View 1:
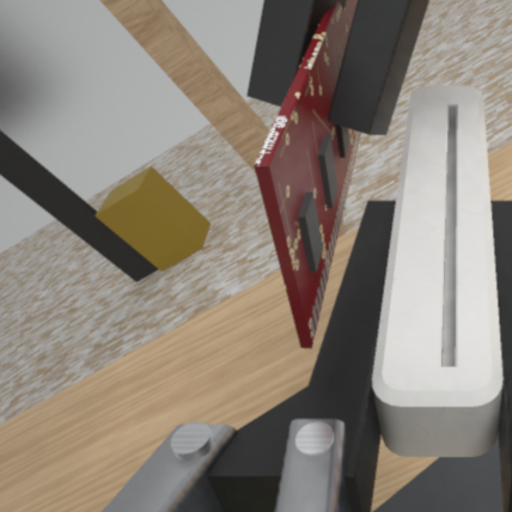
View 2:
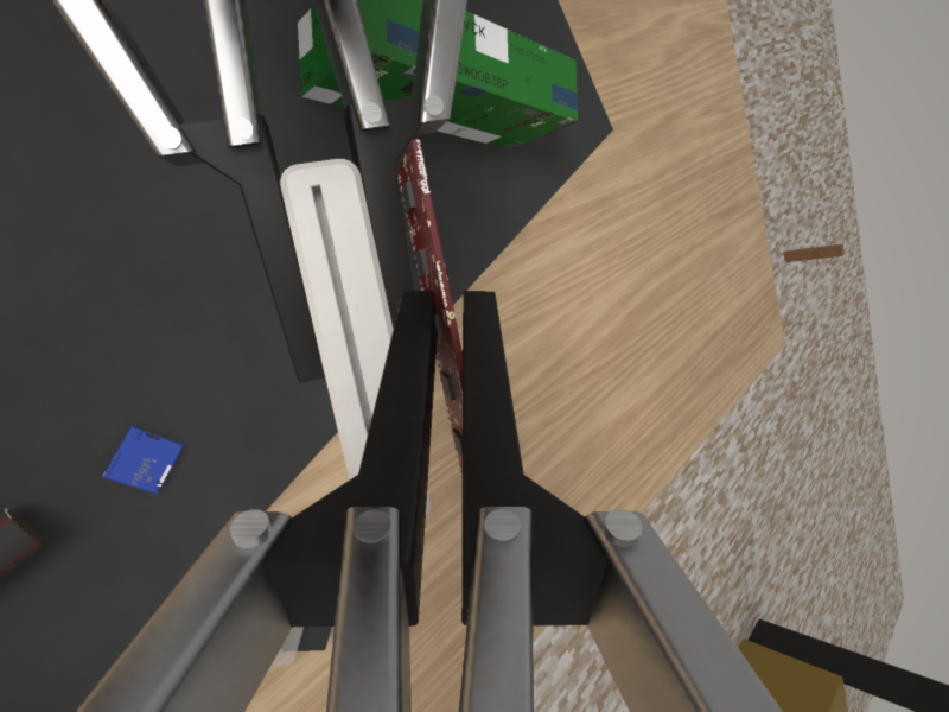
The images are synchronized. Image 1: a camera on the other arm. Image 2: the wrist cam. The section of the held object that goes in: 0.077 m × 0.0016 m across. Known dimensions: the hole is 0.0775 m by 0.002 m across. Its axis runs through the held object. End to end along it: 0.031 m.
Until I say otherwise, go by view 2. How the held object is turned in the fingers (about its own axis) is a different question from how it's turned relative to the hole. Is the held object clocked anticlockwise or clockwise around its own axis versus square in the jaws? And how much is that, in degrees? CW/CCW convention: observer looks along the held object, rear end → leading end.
12 deg anticlockwise
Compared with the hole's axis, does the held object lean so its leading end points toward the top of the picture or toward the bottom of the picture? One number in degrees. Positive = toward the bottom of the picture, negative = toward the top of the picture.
0
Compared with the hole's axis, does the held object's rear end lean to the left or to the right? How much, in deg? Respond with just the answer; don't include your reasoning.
2 deg left
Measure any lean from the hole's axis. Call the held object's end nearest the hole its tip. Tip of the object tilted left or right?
Right
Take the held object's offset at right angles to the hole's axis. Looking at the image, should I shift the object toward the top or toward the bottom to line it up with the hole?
Shift it toward the bottom of the image.
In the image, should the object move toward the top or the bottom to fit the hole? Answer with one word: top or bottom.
bottom
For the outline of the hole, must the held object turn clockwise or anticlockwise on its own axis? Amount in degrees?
0 deg
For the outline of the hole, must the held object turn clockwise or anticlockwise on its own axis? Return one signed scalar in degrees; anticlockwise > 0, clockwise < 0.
0
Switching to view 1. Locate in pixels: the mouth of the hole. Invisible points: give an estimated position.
(450, 200)
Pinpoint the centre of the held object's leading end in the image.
(345, 187)
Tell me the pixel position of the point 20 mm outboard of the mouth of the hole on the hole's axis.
(449, 107)
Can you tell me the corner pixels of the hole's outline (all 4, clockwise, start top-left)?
(448, 106), (456, 106), (455, 358), (441, 358)
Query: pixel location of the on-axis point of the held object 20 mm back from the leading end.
(332, 90)
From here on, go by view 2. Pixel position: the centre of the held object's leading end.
(433, 330)
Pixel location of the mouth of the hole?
(351, 345)
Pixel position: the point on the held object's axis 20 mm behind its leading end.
(446, 337)
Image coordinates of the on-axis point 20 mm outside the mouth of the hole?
(355, 353)
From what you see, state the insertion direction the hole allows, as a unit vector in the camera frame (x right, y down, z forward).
[-0.25, -0.10, 0.96]
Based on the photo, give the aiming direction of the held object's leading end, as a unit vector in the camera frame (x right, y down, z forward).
[-0.21, -0.11, 0.97]
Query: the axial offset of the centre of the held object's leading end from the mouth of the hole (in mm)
3.0
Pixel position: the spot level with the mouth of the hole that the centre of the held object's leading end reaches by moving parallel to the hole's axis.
(431, 330)
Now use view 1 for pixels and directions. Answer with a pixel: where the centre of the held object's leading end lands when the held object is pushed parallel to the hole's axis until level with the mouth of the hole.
(347, 199)
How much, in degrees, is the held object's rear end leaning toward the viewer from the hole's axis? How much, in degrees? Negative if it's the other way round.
0
